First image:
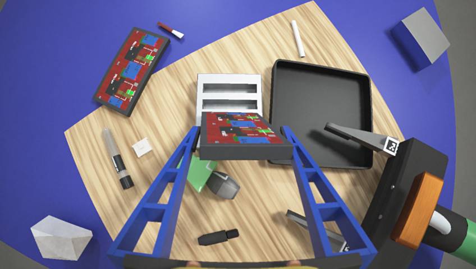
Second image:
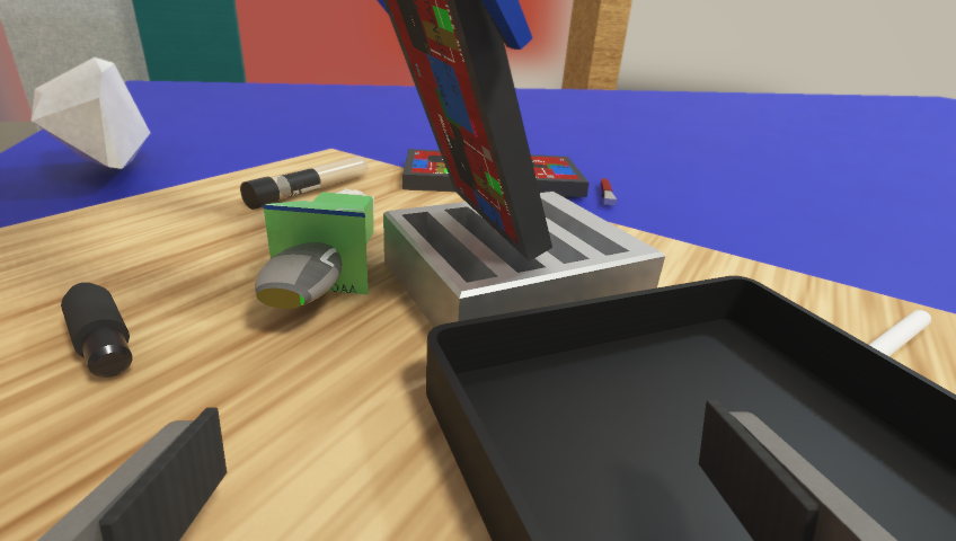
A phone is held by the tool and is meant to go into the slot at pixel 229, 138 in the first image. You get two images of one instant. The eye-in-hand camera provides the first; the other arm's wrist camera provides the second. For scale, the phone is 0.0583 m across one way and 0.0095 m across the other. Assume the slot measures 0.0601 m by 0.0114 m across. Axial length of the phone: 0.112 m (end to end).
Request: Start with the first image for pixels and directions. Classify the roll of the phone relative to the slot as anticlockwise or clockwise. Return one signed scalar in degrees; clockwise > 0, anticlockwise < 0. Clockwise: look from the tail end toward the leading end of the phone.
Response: +1

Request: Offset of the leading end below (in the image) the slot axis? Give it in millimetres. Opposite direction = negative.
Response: -22

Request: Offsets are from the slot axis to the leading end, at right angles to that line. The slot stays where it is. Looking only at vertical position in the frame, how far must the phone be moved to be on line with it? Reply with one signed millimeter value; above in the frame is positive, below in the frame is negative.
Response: -22 mm

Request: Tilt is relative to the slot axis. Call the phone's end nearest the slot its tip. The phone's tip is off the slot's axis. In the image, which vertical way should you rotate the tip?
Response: Down

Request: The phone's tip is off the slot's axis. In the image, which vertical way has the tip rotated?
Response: Up

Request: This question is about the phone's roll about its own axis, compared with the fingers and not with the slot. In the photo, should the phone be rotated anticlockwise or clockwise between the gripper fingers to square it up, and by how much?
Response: It should be rotated 3° anticlockwise between the fingers.

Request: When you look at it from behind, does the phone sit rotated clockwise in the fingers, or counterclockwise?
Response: clockwise
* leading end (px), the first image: [229, 116]
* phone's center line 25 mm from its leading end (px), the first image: [232, 121]
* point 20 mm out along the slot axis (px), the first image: [230, 135]
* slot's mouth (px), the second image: [444, 242]
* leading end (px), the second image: [498, 217]
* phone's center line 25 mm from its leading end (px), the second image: [481, 161]
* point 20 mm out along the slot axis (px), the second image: [446, 189]
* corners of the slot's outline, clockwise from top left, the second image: [401, 214], [427, 211], [498, 276], [466, 282]
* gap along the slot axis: 7 mm
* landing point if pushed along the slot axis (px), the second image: [497, 233]
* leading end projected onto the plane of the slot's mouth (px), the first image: [229, 117]

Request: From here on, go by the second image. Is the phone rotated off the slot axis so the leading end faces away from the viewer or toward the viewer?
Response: away

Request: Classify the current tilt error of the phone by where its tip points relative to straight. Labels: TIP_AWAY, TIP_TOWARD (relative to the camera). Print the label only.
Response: TIP_AWAY
